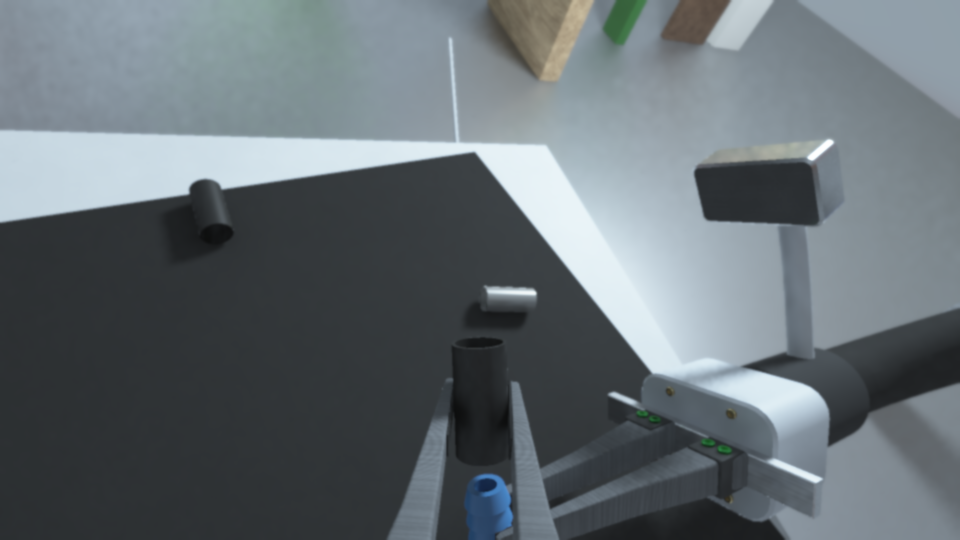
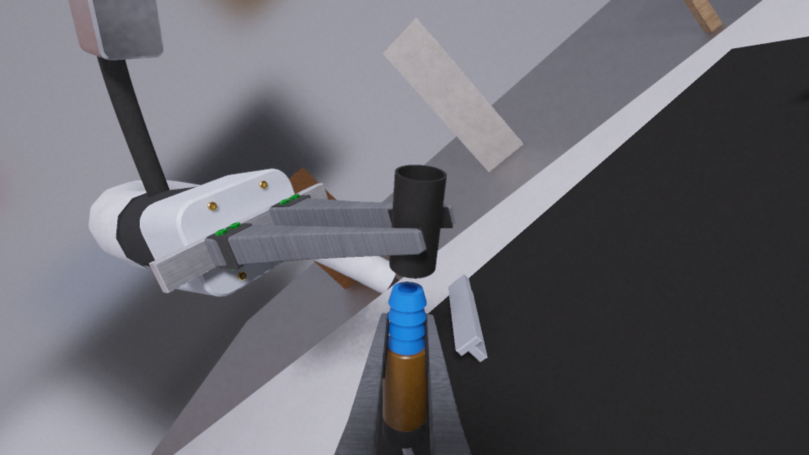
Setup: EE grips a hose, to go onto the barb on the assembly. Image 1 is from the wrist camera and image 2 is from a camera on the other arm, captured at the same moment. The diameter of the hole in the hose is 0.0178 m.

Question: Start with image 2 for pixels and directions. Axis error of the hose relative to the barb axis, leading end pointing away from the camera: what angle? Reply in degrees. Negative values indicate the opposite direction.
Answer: 6
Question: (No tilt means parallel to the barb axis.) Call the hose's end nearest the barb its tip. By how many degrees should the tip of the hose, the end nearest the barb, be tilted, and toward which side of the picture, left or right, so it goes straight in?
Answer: 3° to the right
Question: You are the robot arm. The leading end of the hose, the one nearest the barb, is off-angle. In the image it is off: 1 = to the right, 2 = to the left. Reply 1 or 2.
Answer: 2
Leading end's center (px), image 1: [482, 453]
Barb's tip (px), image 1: [485, 485]
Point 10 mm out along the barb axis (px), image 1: [482, 460]
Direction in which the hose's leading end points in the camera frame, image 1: [0.03, 1.00, 0.08]
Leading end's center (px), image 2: [412, 266]
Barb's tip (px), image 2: [407, 288]
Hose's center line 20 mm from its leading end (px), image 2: [416, 224]
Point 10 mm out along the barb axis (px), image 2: [408, 267]
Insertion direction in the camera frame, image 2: [-0.02, 0.94, 0.34]
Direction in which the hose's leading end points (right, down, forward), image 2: [-0.07, 0.89, 0.44]
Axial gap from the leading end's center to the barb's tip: 11 mm
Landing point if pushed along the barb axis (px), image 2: [411, 289]
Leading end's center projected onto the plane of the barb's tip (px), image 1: [485, 481]
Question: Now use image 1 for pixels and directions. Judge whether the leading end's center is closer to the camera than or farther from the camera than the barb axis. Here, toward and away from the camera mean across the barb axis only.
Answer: Farther
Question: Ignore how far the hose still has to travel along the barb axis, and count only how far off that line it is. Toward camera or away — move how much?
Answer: 2 mm toward the camera.
